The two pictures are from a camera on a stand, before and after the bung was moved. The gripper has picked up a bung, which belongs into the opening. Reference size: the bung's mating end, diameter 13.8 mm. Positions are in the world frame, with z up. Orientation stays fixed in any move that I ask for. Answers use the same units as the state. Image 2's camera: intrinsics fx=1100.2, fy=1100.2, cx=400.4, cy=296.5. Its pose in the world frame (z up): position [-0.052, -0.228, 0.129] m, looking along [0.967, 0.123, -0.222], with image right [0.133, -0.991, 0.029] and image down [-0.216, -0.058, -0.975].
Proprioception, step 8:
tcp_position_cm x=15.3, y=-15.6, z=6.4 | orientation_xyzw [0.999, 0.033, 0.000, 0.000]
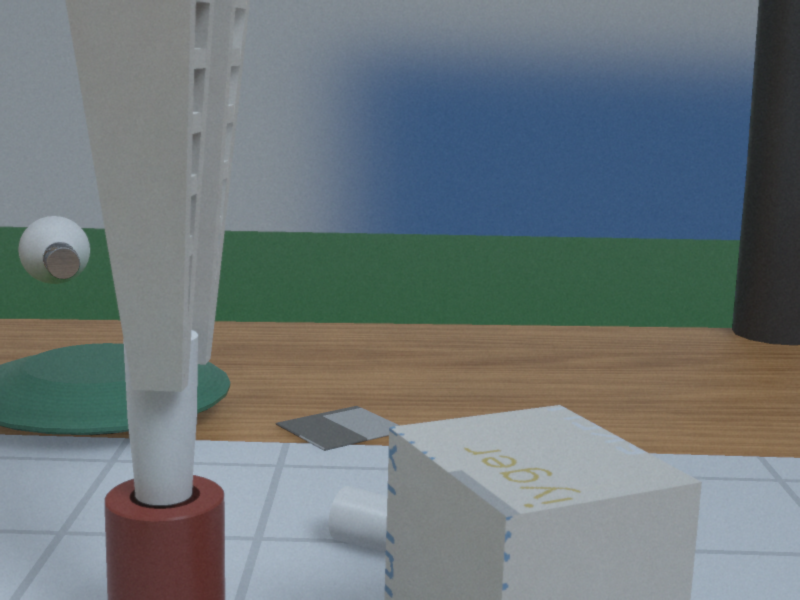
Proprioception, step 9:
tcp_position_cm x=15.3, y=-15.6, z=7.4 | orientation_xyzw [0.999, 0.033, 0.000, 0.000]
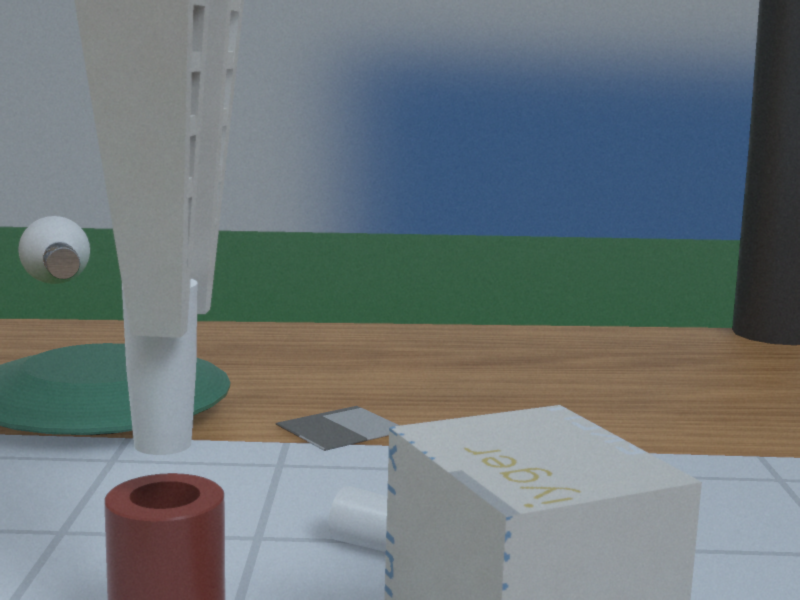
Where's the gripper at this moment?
x=15.3, y=-15.6, z=7.4
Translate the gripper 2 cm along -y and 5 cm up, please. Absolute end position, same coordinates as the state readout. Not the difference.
x=15.3, y=-17.6, z=12.4
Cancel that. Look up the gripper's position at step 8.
x=15.3, y=-15.6, z=6.4
